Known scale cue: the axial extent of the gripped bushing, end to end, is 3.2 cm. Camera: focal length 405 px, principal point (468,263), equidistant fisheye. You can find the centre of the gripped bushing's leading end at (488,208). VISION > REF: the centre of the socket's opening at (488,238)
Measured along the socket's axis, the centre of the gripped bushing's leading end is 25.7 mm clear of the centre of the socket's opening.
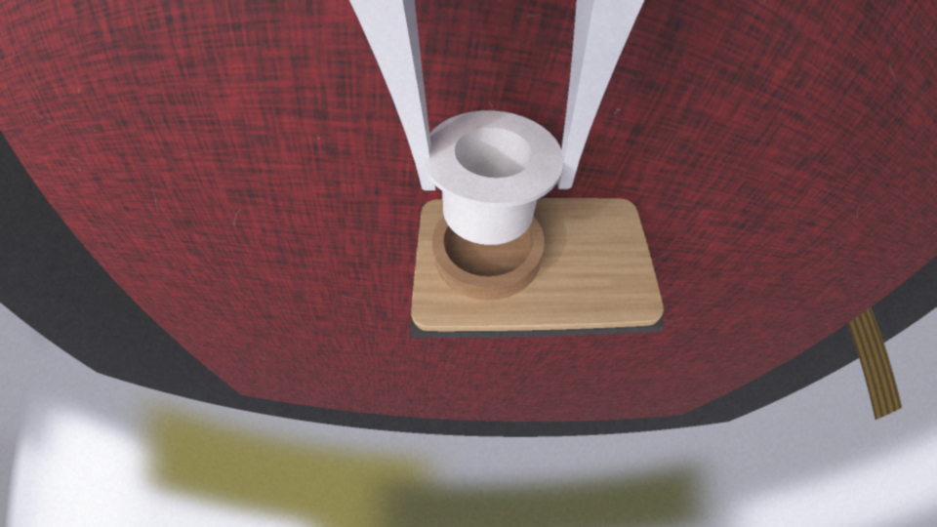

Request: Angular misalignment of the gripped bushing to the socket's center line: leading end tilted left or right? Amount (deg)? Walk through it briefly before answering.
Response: Leading end at (488,208)
30 mm back along its center line: (493,154)
If it were straight, that would be at (487,154)
The difference has a component of 5.2 px right
At about 2.75 px/mm, that's 5.2 / 2.75 = 1.9 mm
Its rear end leans asin(1.9 / 30) = 4° that way, so its leading end points left
=> left, 4°
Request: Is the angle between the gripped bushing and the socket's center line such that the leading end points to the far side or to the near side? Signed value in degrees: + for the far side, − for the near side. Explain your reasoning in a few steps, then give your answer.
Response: If it were straight, the gripped bushing would be seen about 42° from end-on
It's seen about 41° from end-on
Its rear end leans 42 - 41 = 1° to the near side, so its leading end points to the far side
=> +1
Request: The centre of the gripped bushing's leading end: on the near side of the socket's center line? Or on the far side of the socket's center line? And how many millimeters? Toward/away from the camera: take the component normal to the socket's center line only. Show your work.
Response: Leading end at (488,208), socket at (488,238)
Gap along the axis ≈ 25.7 mm
Pushed straight in, it lands at (488,244)
Its miss has a component of 5.9 px to the near side
Scale that way ≈ 1.69 px/mm
Offset = 5.9 / 1.69 = 3.5 mm
=> near side, 3.5 mm
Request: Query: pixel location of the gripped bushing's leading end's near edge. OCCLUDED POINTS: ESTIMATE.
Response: (488,244)
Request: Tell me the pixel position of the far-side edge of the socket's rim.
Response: (488,205)
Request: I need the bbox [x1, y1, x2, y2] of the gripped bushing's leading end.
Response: [443, 176, 533, 244]
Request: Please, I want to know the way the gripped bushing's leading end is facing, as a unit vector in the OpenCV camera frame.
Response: [-0.02, 0.55, 0.83]
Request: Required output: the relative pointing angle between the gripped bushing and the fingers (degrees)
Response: 4°
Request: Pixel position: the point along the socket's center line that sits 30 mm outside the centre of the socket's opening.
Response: (487,195)
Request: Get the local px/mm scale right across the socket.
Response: 2.1
